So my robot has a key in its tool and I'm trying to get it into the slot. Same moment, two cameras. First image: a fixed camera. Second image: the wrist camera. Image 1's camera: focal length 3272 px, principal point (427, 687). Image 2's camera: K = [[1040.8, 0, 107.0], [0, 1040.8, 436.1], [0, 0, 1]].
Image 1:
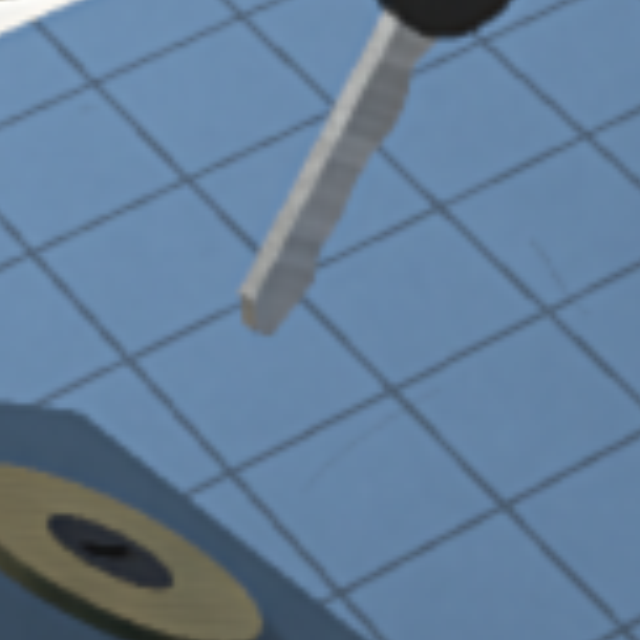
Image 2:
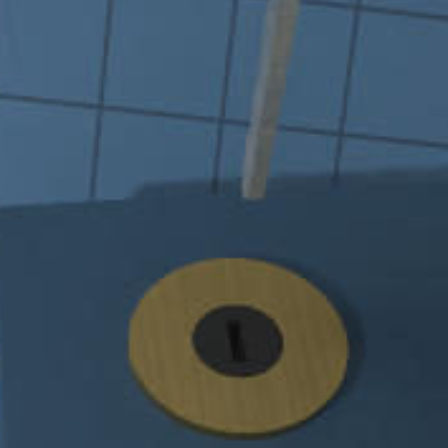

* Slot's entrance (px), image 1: (110, 551)
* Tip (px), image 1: (256, 329)
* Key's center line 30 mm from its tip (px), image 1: (406, 43)
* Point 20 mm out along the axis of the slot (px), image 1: (205, 369)
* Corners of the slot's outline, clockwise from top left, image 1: (76, 543), (127, 547), (144, 560), (92, 556)
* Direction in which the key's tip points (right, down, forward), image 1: [-0.47, 0.83, 0.29]
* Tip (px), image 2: (250, 192)
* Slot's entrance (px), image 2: (237, 340)
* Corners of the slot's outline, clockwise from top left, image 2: (226, 320), (242, 319), (250, 361), (233, 362)
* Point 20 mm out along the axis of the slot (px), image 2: (254, 246)
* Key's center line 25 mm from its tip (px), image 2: (278, 23)
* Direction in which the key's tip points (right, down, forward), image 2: [0.00, 0.53, 0.85]
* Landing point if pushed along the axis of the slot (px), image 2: (230, 314)
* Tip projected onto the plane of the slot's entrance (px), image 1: (140, 552)

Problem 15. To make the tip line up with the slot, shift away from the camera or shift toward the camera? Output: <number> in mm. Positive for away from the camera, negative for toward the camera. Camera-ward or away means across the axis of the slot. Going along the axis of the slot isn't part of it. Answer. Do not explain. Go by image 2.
-4.6

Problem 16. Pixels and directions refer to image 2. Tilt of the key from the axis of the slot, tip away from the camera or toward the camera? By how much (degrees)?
0.0°

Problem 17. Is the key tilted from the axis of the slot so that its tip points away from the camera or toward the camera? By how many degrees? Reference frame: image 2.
0.0°
